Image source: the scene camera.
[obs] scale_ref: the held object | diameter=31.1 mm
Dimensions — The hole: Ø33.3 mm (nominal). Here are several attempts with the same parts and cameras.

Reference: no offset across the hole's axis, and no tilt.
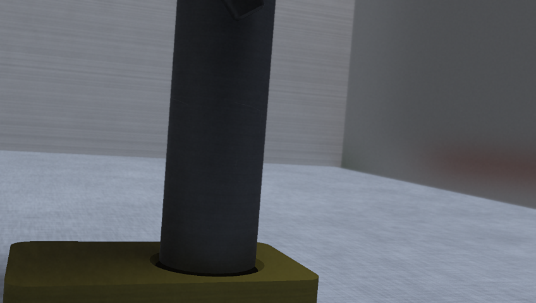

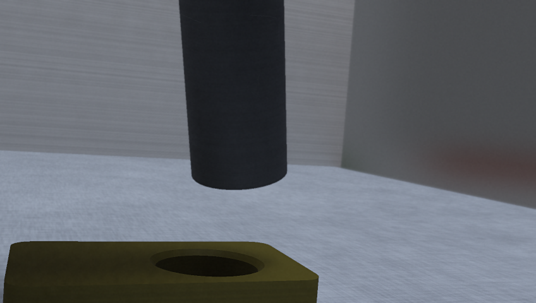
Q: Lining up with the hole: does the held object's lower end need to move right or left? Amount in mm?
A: left, 8.2 mm
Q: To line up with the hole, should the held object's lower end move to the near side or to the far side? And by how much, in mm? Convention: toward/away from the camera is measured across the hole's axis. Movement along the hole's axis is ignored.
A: near side, 1.5 mm
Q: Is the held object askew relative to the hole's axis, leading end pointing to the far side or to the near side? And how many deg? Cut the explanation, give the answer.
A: far side, 15.8°
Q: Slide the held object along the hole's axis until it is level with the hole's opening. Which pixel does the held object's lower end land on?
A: [232, 262]
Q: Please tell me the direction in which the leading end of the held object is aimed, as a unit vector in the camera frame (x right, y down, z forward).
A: [0.03, 0.94, 0.33]
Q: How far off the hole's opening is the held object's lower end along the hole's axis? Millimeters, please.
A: 29.9 mm

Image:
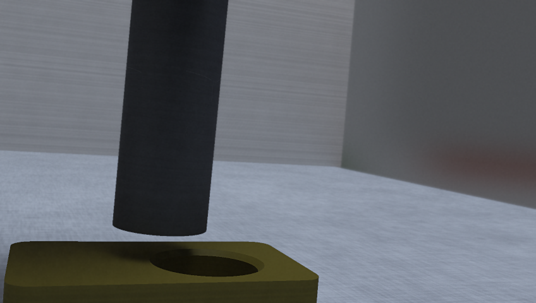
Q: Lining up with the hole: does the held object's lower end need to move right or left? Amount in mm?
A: right, 16.3 mm
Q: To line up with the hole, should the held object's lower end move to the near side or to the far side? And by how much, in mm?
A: near side, 8.7 mm
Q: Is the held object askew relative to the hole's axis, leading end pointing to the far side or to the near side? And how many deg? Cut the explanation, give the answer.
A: near side, 0.2°
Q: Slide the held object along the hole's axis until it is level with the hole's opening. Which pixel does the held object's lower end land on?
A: [158, 253]
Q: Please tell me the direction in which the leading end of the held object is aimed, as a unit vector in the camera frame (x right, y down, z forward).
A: [-0.10, 0.99, 0.05]
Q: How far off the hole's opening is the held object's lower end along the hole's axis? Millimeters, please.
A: 8.9 mm

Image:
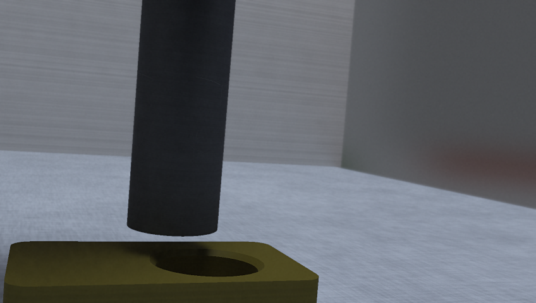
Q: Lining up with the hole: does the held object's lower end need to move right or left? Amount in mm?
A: right, 12.5 mm
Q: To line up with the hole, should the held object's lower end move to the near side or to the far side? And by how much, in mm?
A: near side, 15.5 mm
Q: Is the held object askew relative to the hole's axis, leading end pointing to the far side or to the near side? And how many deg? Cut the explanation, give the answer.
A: far side, 1.3°
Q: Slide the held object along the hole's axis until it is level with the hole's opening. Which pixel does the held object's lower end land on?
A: [171, 249]
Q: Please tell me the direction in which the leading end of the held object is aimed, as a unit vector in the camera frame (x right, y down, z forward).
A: [-0.08, 0.99, 0.07]
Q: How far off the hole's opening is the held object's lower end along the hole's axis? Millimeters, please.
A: 8.0 mm

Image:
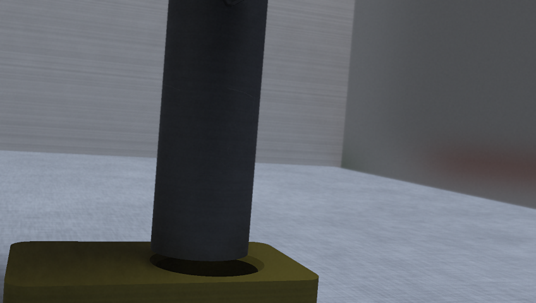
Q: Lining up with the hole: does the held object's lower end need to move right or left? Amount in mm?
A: right, 2.9 mm
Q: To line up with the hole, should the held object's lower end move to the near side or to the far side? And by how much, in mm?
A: far side, 1.9 mm
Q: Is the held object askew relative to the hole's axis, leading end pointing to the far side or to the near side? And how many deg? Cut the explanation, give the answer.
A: near side, 0.8°
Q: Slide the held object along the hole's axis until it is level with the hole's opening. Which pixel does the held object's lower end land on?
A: [198, 262]
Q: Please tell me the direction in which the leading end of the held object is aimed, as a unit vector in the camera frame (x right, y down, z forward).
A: [-0.08, 1.00, 0.04]
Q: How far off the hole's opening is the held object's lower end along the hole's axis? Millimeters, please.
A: 4.0 mm

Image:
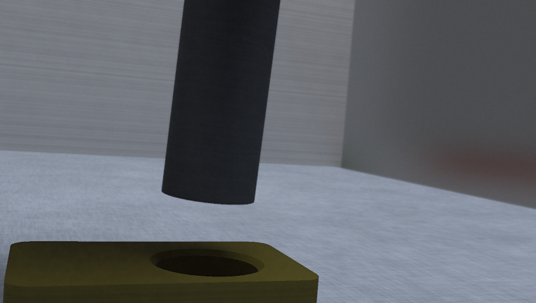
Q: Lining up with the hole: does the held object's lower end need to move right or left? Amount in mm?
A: right, 1.4 mm
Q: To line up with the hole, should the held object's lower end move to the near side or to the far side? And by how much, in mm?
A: near side, 7.3 mm
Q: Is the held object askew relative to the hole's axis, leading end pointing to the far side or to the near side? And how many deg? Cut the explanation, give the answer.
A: far side, 1.0°
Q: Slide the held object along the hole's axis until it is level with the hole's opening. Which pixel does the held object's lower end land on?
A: [203, 256]
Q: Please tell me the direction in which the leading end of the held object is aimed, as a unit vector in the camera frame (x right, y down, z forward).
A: [-0.13, 0.99, 0.06]
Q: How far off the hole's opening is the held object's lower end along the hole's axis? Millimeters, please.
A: 20.5 mm

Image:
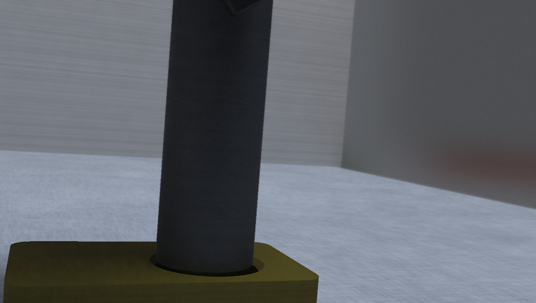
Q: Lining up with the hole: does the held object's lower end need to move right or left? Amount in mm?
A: right, 1.1 mm
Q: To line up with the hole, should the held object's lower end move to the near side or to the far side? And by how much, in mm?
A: far side, 2.2 mm
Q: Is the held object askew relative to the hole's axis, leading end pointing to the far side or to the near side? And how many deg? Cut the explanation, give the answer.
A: far side, 0.1°
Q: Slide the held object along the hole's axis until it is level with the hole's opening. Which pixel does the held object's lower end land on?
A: [204, 263]
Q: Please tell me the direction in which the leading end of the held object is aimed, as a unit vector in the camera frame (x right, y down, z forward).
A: [-0.08, 1.00, 0.05]
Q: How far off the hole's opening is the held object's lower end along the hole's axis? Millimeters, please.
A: 0.9 mm

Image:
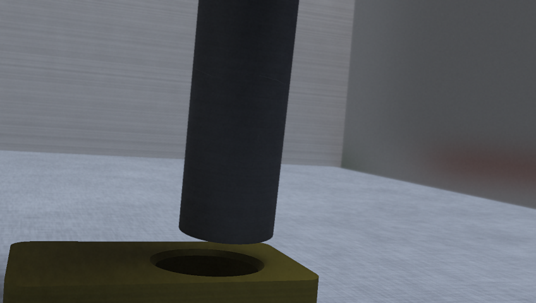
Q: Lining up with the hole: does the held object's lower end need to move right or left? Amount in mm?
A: left, 5.3 mm
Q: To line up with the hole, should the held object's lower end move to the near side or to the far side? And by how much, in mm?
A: near side, 2.7 mm
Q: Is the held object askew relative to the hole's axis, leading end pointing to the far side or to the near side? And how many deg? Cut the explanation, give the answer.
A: far side, 5.4°
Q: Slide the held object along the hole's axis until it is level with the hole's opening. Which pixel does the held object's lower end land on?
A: [223, 260]
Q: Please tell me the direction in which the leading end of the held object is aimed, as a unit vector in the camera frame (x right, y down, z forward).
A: [-0.11, 0.98, 0.14]
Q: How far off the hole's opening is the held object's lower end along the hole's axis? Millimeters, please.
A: 10.3 mm
